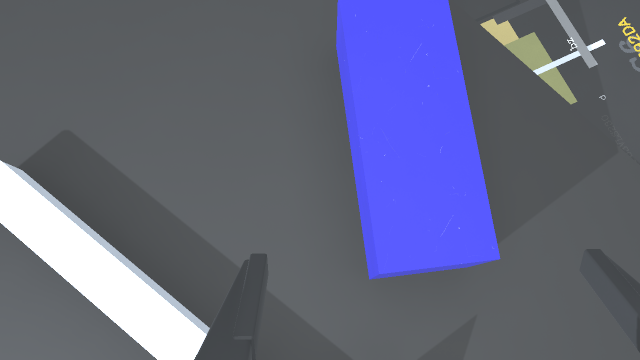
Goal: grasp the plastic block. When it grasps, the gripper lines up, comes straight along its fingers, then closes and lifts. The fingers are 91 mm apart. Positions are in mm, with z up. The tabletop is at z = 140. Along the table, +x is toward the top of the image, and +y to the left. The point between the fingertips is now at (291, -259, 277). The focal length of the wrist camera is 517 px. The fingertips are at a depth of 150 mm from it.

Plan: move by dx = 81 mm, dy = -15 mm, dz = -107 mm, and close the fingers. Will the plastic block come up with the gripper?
Yes.
